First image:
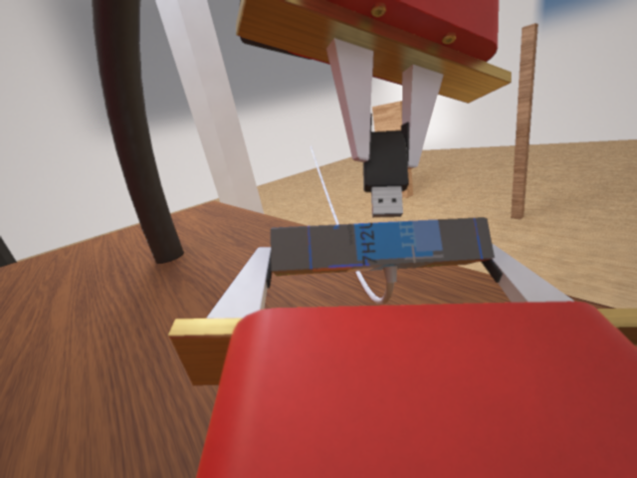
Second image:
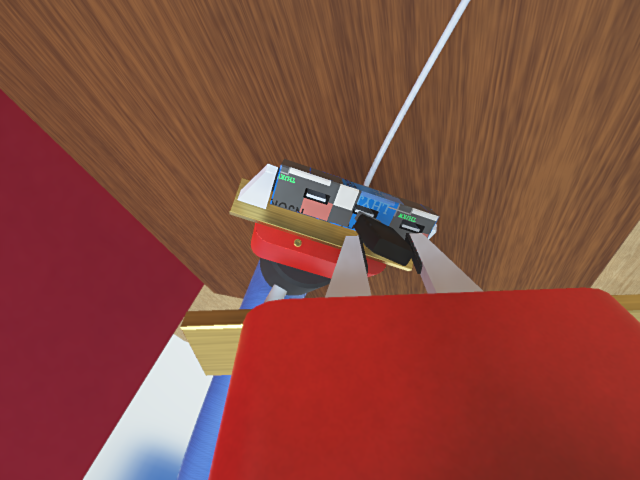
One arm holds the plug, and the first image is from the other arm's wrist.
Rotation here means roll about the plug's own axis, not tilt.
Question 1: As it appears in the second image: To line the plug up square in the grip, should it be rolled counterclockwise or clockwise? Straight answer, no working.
counterclockwise
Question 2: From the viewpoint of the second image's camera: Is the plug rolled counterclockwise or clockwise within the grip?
clockwise
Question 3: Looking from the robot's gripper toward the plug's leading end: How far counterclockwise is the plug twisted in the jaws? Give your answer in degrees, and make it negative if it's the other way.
-29
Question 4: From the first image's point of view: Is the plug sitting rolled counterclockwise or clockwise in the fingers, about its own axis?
counterclockwise
